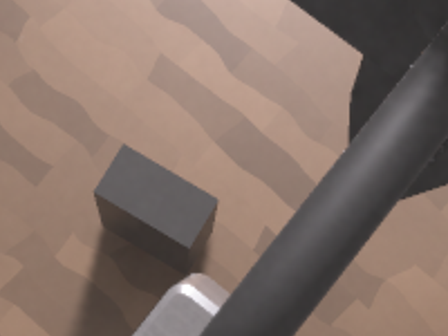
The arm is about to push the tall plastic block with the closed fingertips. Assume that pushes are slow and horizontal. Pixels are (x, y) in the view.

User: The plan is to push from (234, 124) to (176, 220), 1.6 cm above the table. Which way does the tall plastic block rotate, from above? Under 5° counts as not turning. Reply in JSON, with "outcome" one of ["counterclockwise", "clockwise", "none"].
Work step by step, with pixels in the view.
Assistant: In the view, it goes mostly down.
The center of mass is at (156, 213). Projected to the push's height, it's at (156, 223).
The push's line passes right of the center of mass.
Pushing down, right of the center of mass, turns it clockwise.
Answer: {"outcome": "clockwise"}
